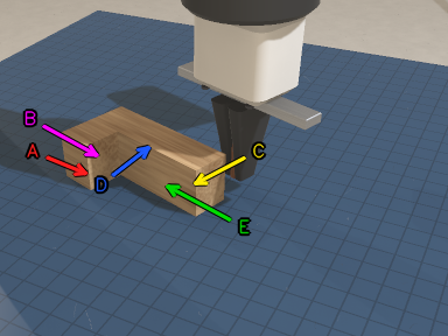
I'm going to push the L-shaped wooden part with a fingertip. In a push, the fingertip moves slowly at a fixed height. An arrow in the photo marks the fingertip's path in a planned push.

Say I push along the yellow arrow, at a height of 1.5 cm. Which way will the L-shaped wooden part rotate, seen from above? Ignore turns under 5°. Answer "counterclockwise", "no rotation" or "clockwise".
clockwise

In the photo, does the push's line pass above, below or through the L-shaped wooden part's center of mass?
Below it

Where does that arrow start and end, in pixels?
From (244, 158) to (195, 183)
